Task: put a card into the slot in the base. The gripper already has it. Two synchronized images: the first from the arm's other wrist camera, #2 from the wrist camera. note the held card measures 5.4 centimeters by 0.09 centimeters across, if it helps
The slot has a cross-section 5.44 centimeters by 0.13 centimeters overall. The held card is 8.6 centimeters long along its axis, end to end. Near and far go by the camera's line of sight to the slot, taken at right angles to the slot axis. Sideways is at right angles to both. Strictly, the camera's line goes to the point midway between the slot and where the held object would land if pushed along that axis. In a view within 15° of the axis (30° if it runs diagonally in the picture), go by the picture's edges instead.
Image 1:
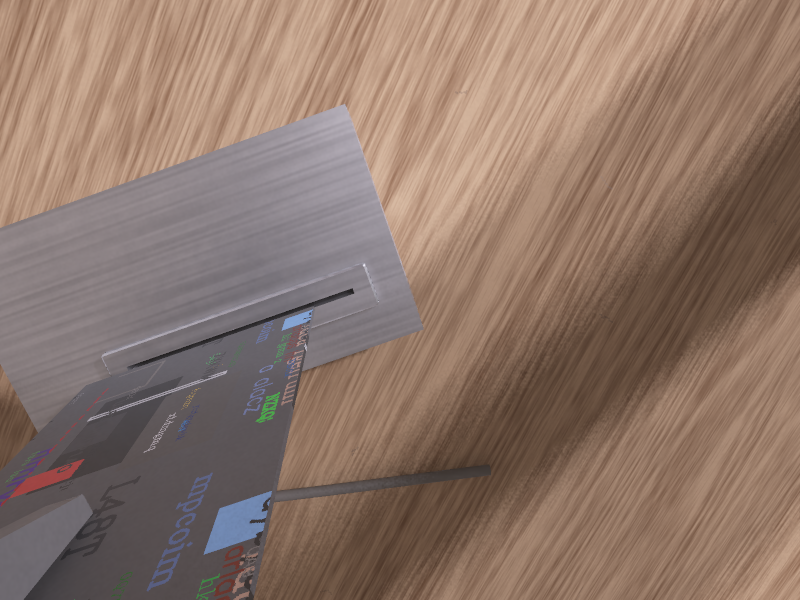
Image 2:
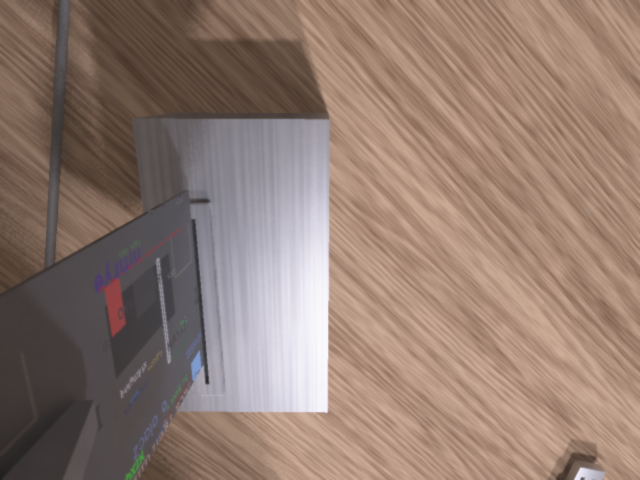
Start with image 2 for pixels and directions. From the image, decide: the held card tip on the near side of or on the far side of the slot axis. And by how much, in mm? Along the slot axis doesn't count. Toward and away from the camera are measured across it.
7 mm to the near side

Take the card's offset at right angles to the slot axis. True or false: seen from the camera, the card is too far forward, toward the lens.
True

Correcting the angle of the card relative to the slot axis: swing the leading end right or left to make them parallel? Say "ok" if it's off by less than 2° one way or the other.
left

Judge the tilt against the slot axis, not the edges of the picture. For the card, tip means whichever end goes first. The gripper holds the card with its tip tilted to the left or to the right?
The tip is tilted to the right.
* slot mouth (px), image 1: (239, 330)
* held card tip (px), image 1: (200, 347)
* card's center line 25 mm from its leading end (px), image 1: (165, 398)
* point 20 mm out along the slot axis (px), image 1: (217, 359)
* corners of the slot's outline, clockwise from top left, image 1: (130, 365), (348, 289), (350, 294), (133, 370)
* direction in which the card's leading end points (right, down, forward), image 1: [-0.07, -0.30, 0.95]
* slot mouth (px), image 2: (200, 306)
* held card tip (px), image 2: (195, 281)
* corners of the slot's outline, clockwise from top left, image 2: (190, 222), (195, 222), (209, 381), (205, 381)
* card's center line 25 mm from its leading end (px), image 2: (160, 323)
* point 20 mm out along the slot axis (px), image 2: (180, 341)
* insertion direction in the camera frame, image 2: [0.00, -0.31, 0.95]
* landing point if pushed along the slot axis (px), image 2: (197, 278)
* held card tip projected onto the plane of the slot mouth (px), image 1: (203, 344)

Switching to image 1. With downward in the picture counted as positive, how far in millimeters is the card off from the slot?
+3 mm
